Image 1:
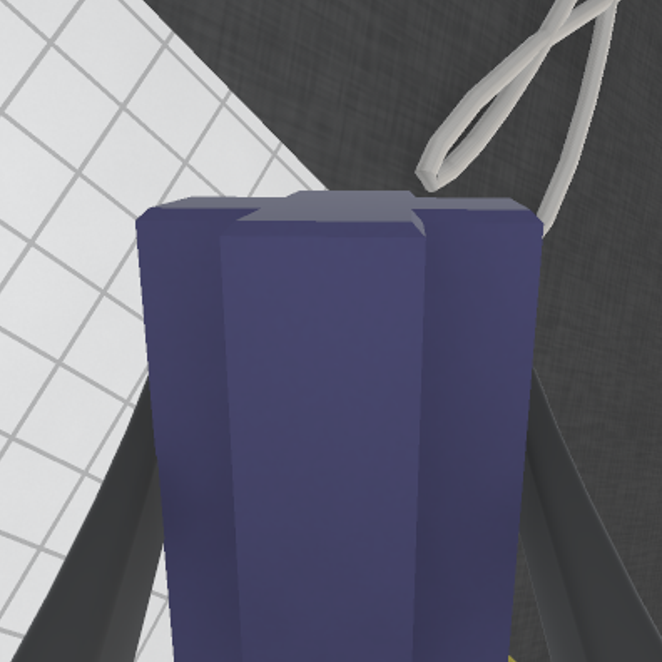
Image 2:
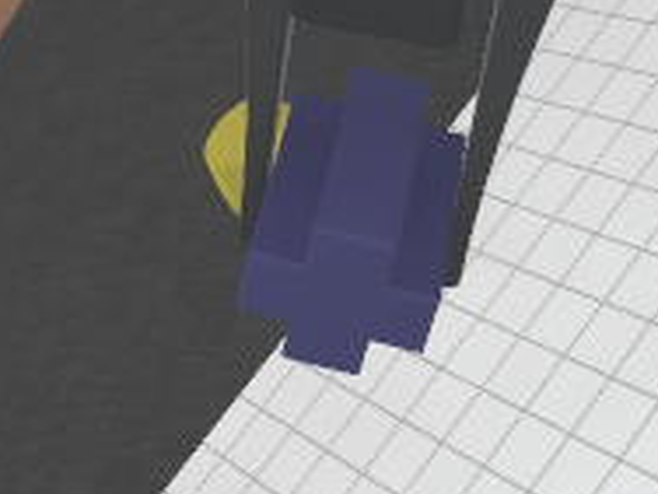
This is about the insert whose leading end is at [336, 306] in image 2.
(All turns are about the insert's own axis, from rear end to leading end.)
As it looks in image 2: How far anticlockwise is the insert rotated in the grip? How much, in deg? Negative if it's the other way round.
-5
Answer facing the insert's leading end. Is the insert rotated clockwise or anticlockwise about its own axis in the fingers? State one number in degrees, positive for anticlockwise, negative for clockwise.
-5
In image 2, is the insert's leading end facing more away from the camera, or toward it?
Toward
